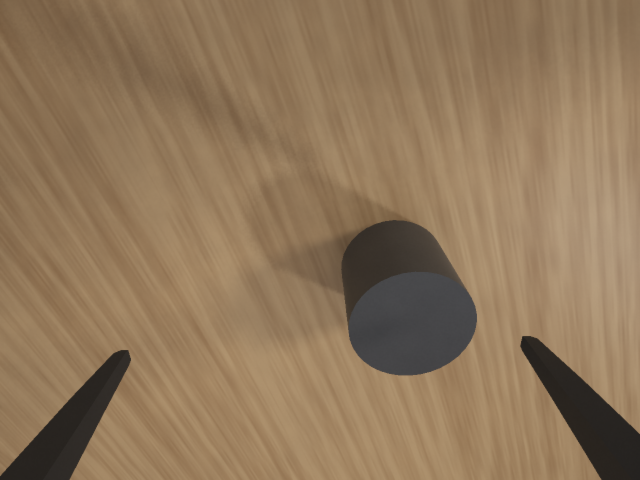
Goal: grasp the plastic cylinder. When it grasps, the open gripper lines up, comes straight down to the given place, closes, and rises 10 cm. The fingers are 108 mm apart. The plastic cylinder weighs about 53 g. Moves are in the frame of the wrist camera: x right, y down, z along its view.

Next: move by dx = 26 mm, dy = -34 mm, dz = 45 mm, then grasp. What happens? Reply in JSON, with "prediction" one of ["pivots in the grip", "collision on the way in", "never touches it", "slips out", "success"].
{"prediction": "slips out"}
